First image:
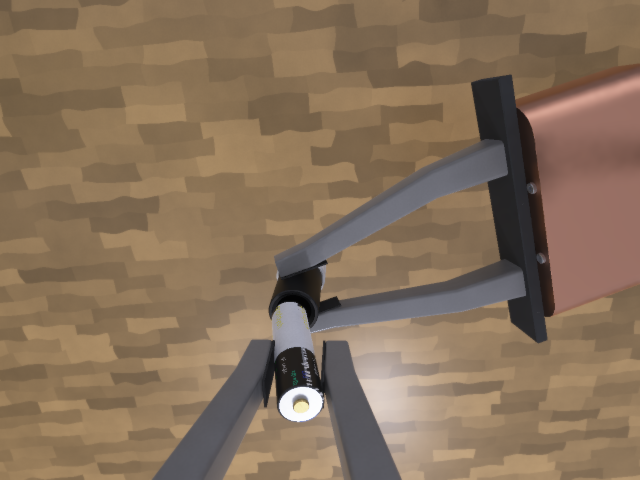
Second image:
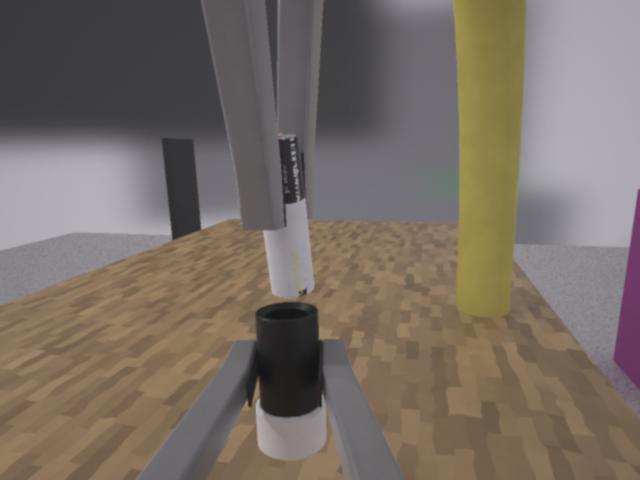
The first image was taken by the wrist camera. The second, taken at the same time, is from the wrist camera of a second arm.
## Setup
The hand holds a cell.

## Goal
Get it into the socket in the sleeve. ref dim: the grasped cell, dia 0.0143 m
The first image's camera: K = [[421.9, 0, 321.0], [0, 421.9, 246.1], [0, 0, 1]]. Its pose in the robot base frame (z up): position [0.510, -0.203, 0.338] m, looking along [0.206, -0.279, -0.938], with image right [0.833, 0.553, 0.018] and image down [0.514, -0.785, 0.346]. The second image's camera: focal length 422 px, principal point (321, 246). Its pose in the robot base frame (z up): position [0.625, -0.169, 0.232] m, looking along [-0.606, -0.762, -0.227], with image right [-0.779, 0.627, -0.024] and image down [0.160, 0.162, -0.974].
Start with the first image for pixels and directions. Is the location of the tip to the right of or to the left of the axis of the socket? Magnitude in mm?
1 mm left

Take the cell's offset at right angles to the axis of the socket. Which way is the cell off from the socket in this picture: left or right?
left

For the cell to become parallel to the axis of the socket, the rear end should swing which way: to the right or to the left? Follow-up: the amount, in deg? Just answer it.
11° left

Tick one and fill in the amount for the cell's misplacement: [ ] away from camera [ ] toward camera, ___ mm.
Toward camera, 2 mm

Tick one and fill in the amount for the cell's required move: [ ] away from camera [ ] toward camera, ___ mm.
Away from camera, 2 mm
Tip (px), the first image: (289, 316)
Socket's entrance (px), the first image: (293, 312)
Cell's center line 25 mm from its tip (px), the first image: (294, 353)
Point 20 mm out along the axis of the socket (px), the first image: (287, 339)
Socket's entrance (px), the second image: (286, 310)
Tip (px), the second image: (293, 289)
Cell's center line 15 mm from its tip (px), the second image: (288, 247)
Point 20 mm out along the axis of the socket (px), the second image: (284, 252)
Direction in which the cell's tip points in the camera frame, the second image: [0.09, 0.94, 0.33]
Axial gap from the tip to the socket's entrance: 7 mm
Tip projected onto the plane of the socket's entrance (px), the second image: (294, 310)
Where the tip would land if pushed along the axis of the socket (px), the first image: (291, 307)
